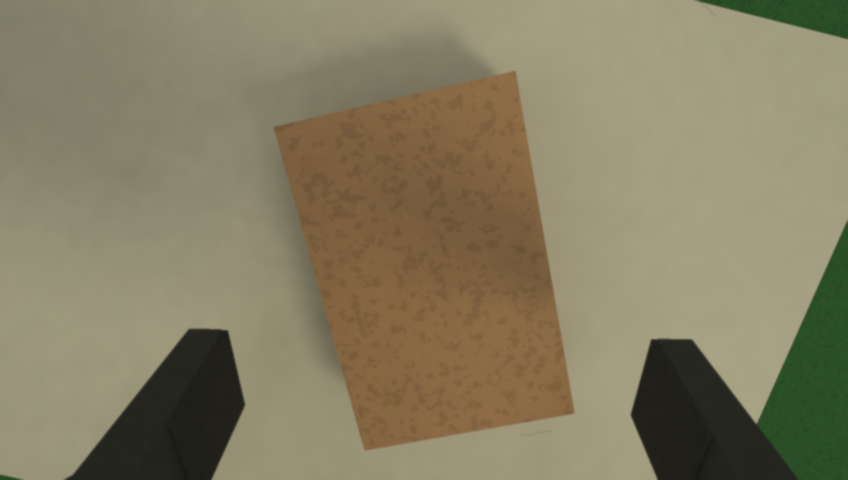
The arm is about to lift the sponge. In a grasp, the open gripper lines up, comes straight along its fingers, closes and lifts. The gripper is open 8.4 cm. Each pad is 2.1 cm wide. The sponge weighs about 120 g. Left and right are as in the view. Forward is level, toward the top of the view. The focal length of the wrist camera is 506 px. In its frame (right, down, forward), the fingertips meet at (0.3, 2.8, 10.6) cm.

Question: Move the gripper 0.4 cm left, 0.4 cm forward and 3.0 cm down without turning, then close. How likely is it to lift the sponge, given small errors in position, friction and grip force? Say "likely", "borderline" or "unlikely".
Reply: borderline
